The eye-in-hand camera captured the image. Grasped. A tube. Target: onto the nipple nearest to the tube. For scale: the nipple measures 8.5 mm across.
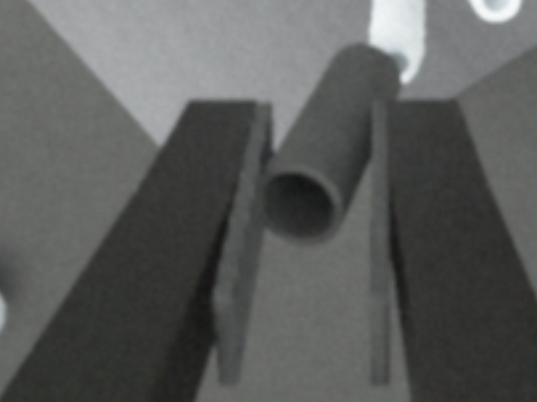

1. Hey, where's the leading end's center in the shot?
(365, 76)
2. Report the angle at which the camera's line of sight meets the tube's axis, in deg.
32 deg
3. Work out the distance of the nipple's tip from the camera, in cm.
15.0 cm
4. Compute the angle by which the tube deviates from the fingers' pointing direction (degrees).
14 deg
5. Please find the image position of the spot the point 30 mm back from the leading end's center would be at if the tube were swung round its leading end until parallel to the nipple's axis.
(350, 207)
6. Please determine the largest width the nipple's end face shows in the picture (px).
44 px
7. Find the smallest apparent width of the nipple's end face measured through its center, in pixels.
39 px
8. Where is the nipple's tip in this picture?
(395, 63)
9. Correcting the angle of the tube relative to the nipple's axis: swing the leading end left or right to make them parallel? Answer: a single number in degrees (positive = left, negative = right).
+11
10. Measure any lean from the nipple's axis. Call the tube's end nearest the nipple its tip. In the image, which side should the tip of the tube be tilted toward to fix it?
Left
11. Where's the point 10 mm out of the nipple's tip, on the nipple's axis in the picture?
(393, 99)
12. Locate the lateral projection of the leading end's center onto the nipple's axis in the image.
(394, 77)
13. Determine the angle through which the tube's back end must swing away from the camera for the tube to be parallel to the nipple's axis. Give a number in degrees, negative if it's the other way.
0
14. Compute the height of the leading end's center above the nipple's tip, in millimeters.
4.0 mm
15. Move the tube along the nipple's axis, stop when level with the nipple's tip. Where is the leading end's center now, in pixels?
(367, 62)
